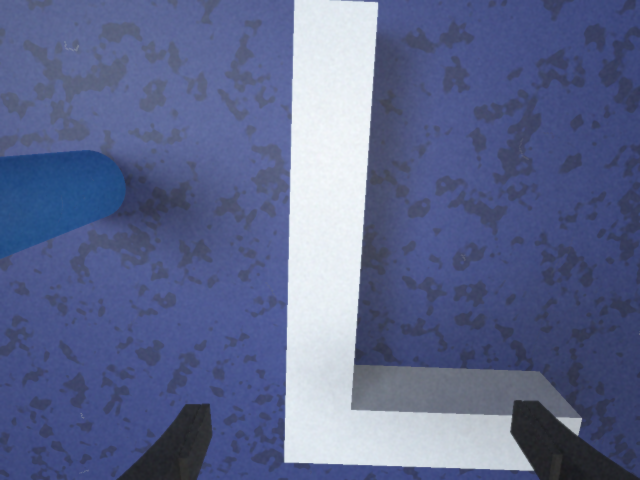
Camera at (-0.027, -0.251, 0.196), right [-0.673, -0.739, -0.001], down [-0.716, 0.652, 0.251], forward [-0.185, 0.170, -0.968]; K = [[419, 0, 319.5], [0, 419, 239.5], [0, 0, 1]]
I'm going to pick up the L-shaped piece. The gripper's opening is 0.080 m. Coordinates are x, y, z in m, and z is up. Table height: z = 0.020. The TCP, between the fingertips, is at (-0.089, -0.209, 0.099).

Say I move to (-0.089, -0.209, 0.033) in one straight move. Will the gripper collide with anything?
No
